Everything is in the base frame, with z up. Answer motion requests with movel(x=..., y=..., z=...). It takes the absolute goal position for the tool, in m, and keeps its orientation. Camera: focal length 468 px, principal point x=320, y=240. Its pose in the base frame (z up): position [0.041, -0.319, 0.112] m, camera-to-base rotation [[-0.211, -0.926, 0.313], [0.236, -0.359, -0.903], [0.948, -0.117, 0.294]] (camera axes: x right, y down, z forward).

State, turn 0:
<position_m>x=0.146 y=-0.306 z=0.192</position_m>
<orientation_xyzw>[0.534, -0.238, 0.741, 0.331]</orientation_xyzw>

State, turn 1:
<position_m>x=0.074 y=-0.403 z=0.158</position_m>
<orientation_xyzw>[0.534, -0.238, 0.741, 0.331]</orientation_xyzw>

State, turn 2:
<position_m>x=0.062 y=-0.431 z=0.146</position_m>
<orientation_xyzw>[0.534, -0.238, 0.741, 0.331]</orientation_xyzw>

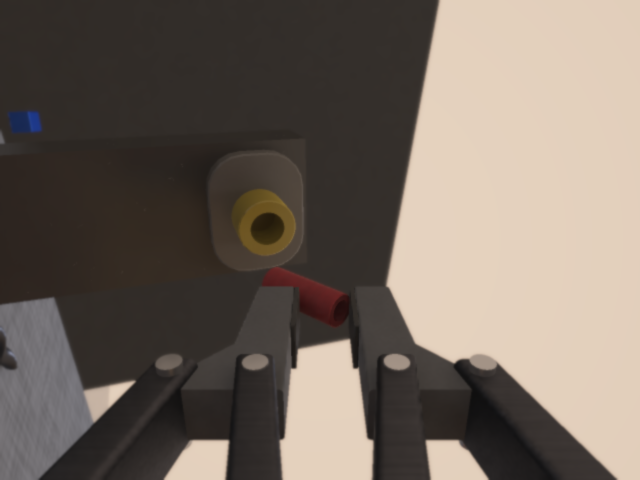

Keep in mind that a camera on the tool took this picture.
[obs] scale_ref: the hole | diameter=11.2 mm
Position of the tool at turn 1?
x=0.074 y=-0.403 z=0.158

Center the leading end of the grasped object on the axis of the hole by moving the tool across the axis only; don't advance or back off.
movel(x=0.066, y=-0.428, z=0.151)

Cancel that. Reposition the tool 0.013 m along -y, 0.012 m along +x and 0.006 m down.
movel(x=0.074, y=-0.444, z=0.140)
